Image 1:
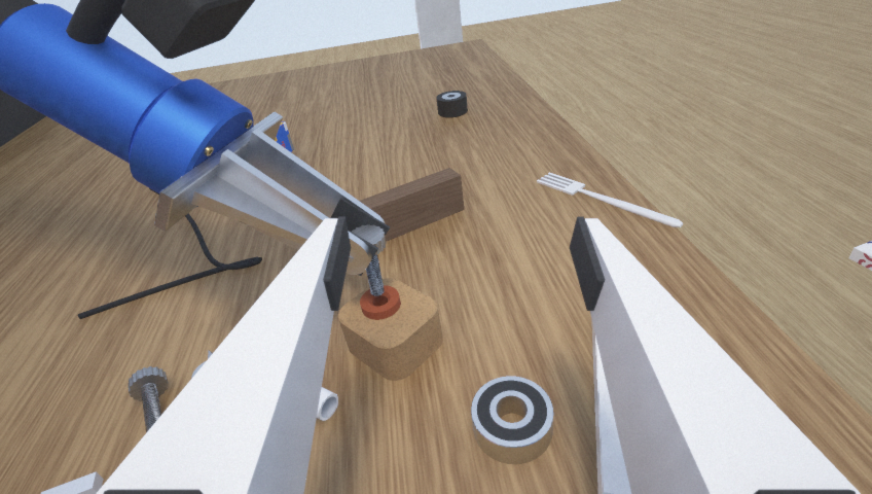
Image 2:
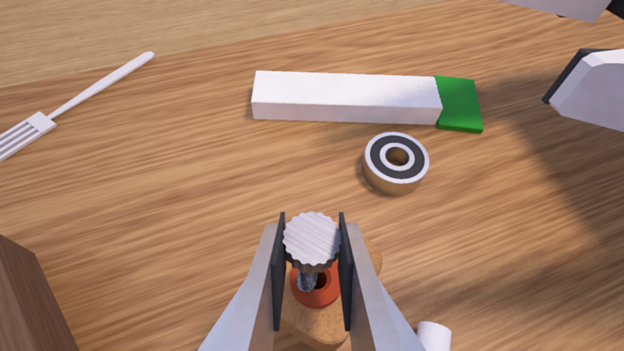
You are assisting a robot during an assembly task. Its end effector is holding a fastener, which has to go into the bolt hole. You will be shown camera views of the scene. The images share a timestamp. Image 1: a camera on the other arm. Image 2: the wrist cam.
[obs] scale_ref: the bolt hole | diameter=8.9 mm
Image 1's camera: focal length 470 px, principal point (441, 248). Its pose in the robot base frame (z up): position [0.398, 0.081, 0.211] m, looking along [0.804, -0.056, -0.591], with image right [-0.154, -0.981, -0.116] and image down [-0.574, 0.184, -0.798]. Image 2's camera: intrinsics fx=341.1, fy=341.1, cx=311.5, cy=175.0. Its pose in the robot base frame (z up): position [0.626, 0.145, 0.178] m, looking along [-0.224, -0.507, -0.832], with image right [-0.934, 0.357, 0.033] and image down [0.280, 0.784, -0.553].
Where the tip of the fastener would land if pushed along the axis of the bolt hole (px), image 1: (377, 293)
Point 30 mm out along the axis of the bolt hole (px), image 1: (368, 257)
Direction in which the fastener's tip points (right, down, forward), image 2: [-0.06, 0.61, 0.79]

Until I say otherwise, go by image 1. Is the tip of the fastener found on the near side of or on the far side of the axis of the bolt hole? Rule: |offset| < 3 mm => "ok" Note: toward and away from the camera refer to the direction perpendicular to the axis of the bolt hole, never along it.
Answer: Far side

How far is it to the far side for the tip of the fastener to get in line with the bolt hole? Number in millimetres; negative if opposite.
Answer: -5
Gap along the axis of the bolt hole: 1 mm
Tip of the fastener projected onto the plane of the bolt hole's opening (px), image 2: (305, 283)
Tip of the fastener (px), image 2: (306, 282)
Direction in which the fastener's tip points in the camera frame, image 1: [0.06, 0.77, 0.63]

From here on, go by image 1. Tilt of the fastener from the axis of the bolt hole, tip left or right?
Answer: Left
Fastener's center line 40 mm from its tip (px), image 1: (366, 237)
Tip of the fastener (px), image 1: (377, 291)
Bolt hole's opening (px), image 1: (379, 298)
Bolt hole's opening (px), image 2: (316, 277)
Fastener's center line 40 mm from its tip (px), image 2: (312, 238)

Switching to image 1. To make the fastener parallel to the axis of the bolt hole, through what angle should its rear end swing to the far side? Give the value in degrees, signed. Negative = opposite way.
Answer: +3.3

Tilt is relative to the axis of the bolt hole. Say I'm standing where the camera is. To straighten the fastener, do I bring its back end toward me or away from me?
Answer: Away

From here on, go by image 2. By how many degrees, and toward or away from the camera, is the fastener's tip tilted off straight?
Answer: 3.9 degrees, toward the camera.
